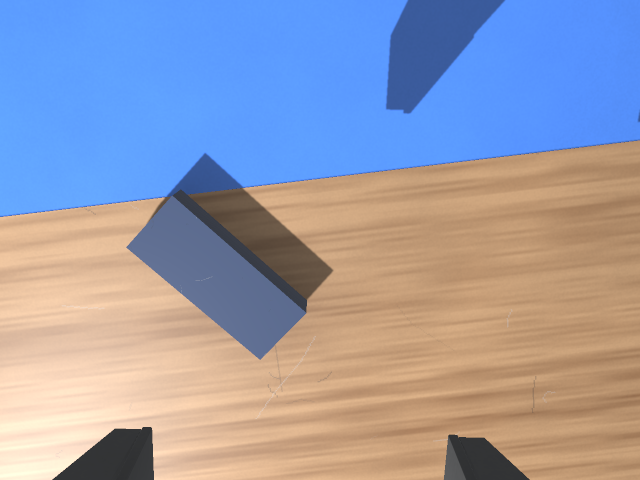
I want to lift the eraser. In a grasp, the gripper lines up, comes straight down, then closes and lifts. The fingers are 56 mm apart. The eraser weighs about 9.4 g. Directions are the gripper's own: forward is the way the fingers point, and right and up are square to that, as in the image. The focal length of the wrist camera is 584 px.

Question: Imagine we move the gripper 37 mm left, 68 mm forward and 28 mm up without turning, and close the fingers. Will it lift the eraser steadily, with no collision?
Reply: Yes.

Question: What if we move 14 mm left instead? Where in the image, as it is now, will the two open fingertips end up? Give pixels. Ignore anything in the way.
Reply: (81, 463) and (372, 470)
